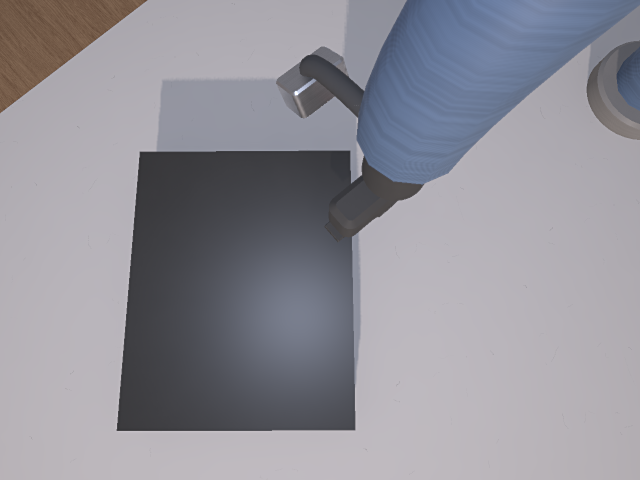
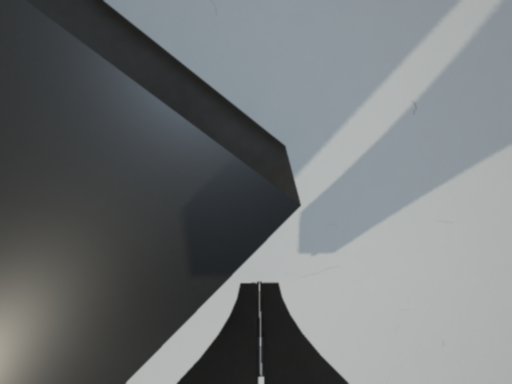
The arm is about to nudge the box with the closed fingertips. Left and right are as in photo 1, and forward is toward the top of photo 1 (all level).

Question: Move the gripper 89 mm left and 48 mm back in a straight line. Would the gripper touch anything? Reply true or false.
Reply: true
